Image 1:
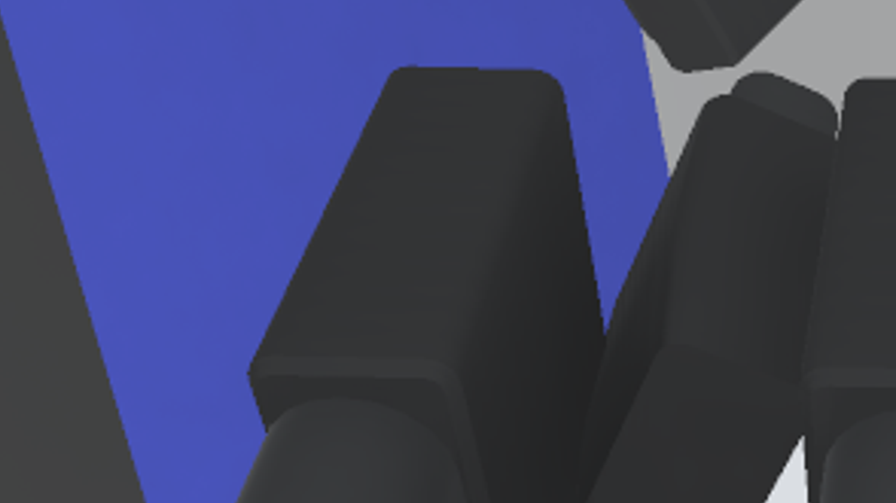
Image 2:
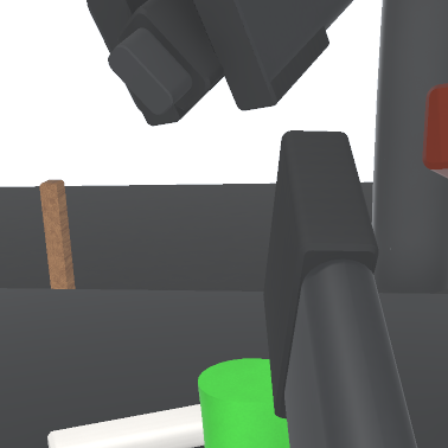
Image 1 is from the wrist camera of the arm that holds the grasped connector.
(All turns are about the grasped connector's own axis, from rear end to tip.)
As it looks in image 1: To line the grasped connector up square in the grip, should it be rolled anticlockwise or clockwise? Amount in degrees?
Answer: Anticlockwise, 26 degrees
